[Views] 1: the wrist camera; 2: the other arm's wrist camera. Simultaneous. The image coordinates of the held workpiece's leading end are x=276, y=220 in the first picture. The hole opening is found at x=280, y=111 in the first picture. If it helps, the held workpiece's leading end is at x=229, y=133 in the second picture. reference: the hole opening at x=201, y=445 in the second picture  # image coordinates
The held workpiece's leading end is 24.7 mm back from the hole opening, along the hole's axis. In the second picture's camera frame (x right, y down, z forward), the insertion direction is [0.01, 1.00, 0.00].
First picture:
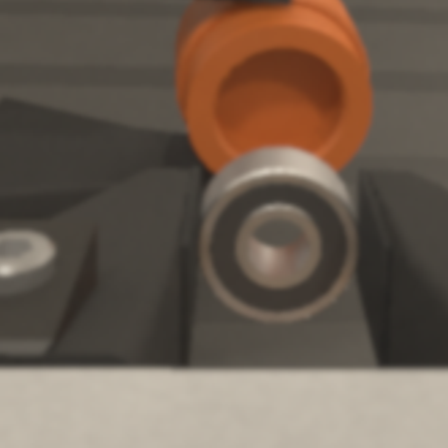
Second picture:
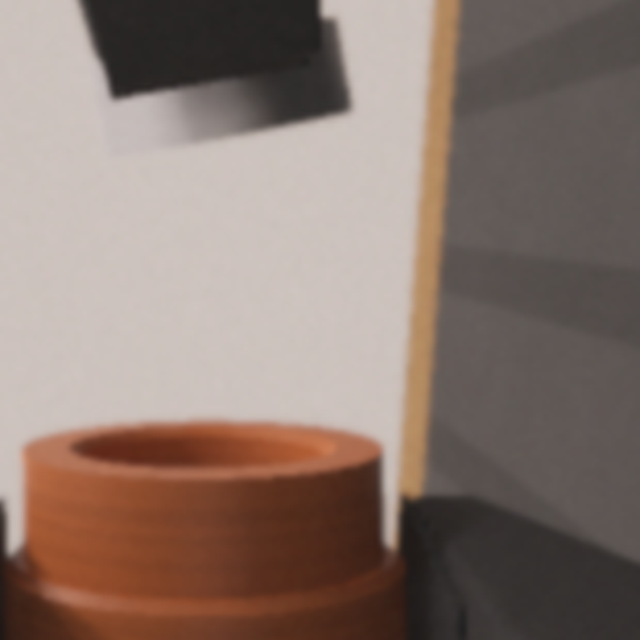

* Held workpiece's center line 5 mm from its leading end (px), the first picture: x=277, y=238
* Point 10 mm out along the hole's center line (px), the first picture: x=289, y=144
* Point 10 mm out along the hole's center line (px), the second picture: x=200, y=320
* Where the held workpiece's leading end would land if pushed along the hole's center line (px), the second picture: x=232, y=452
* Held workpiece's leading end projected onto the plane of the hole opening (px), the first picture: x=257, y=124

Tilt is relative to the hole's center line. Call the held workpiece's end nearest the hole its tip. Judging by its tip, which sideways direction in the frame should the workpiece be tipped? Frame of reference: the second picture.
Left

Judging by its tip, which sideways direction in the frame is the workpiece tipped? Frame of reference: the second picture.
Right

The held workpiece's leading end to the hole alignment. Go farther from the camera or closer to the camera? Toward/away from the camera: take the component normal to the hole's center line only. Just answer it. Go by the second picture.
Farther

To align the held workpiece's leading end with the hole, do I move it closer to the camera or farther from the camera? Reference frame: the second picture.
Farther

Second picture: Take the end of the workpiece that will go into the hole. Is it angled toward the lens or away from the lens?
Away from the lens

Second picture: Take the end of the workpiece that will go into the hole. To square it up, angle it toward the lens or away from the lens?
Toward the lens

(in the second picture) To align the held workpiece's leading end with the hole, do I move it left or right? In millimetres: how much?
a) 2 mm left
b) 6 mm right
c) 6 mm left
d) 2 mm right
a
